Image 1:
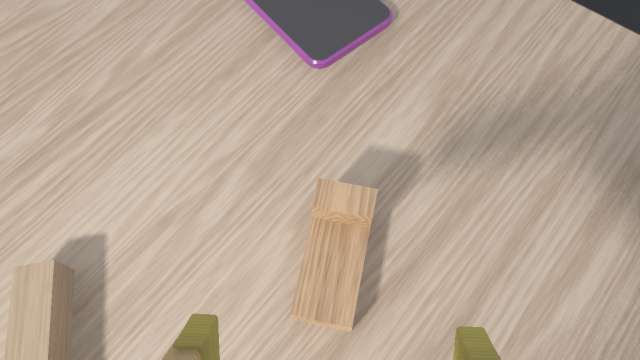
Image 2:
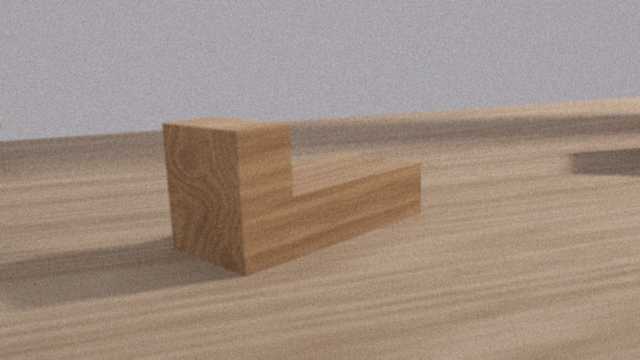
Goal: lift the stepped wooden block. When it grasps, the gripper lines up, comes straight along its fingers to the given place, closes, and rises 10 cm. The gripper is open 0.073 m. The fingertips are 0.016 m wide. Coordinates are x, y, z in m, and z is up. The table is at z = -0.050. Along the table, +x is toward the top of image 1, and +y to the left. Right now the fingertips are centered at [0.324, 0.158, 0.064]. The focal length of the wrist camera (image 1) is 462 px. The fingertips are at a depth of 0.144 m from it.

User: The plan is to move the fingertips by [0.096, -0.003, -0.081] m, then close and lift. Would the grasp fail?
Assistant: No

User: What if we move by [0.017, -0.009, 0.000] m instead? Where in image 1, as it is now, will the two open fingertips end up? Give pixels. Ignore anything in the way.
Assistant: [250, 285] and [473, 294]

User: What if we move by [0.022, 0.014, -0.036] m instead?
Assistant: [209, 293] and [389, 301]

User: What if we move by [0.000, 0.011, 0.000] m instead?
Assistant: [184, 340] and [416, 352]

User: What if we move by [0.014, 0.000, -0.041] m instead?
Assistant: [244, 315] and [425, 324]
